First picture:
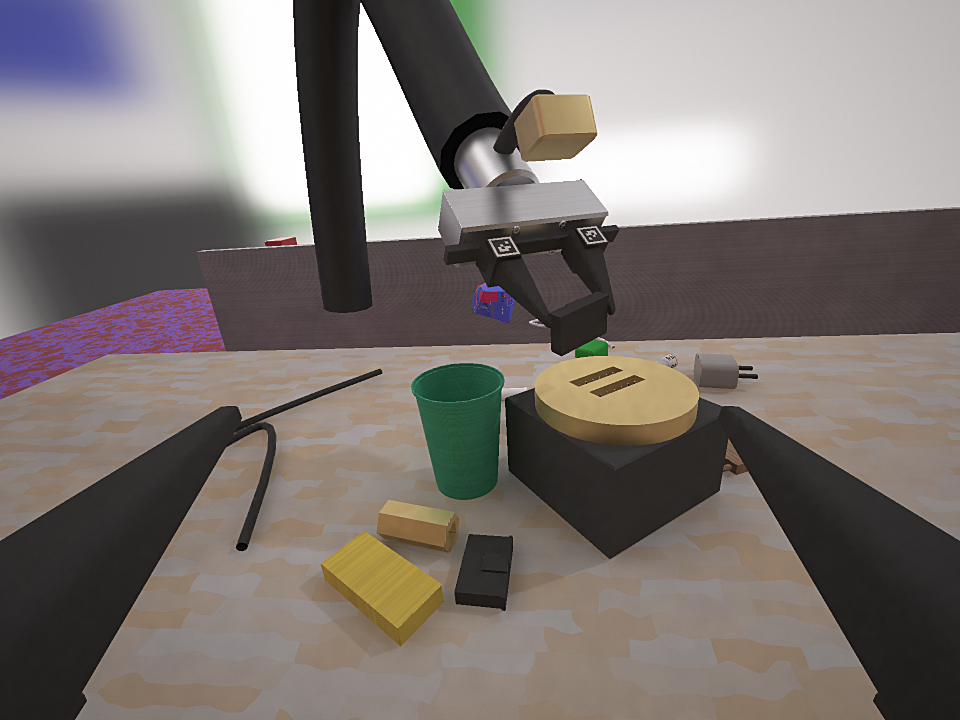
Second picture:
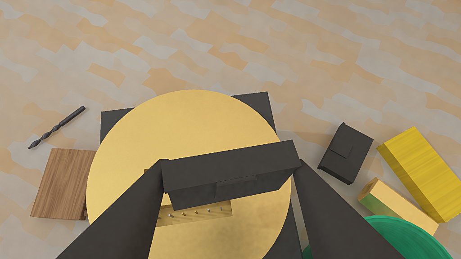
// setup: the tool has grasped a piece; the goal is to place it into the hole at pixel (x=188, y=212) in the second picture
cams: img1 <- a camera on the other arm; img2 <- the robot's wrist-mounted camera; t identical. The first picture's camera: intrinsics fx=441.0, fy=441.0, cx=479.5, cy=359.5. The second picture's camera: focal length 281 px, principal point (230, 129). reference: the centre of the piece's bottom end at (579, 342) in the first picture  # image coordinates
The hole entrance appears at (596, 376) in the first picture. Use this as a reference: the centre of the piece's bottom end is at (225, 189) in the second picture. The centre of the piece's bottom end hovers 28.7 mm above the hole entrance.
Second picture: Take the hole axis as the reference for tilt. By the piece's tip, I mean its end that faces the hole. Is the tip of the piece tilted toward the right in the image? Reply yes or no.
no

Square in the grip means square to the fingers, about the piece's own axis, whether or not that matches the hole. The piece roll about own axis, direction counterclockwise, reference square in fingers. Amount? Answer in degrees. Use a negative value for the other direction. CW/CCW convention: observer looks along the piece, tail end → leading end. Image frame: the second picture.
13

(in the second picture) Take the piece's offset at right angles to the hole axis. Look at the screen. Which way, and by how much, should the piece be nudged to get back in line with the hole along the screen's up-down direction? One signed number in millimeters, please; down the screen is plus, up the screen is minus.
+5.3 mm

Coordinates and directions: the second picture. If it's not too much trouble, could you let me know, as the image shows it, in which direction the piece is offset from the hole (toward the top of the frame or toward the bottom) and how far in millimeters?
Toward the top of the frame, 5.3 mm

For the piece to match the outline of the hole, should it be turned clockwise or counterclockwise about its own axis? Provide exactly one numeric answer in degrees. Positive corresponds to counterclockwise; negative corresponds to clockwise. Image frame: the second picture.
-5

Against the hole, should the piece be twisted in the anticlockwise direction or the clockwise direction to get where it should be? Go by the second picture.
clockwise

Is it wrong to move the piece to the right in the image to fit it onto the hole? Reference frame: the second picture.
Yes

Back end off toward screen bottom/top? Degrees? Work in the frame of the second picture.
Toward screen top, 6°
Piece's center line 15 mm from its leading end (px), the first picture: (579, 320)
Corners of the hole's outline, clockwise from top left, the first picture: (568, 381), (613, 366), (623, 370), (578, 386)
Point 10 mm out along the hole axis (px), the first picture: (597, 362)
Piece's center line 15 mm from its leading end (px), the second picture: (229, 175)
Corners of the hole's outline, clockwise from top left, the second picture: (144, 207), (229, 196), (232, 216), (145, 228)
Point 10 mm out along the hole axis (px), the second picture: (185, 209)
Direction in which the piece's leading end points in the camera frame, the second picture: [-0.10, 0.48, 0.87]
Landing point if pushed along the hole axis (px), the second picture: (226, 200)
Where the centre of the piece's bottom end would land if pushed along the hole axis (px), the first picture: (578, 385)

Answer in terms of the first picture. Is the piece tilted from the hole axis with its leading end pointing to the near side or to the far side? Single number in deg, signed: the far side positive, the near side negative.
9
